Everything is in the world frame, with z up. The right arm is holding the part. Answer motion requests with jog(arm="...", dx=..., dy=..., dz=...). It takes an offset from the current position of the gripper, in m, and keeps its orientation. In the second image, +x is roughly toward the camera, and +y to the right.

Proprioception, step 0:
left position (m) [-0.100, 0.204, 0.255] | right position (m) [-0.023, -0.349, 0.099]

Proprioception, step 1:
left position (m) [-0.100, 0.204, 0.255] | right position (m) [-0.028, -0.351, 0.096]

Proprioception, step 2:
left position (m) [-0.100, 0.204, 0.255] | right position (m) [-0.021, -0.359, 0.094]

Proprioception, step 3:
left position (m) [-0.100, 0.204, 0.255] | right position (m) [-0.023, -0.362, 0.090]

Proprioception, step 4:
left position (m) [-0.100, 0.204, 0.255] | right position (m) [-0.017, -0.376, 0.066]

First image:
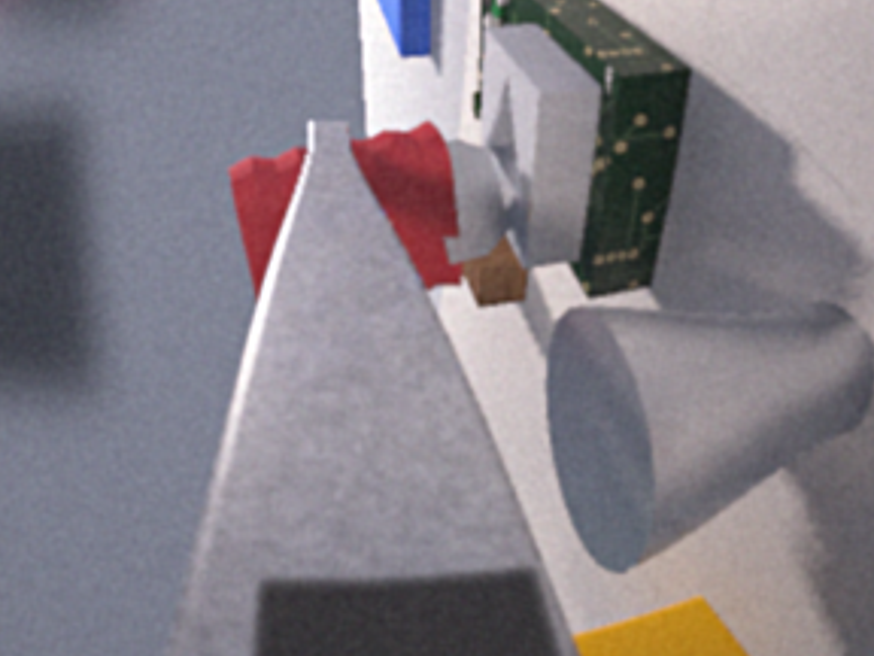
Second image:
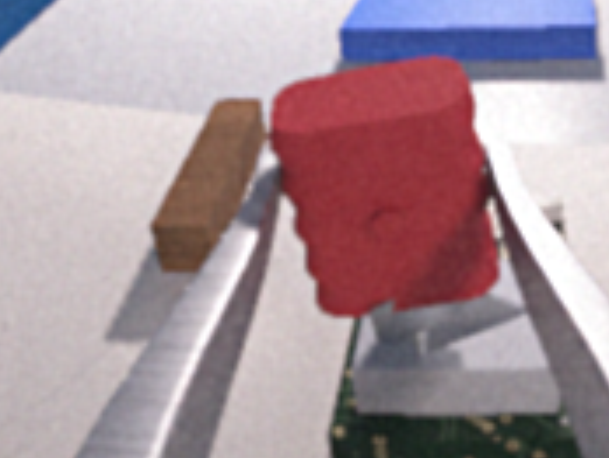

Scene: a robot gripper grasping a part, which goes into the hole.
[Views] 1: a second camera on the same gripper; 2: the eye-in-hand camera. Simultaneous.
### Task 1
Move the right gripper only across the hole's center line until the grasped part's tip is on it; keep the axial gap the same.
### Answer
jog(arm="right", dx=-0.003, dy=0.009, dz=0.000)

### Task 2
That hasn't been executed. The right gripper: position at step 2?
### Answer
[-0.021, -0.359, 0.094]

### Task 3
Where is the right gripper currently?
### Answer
[-0.017, -0.376, 0.066]
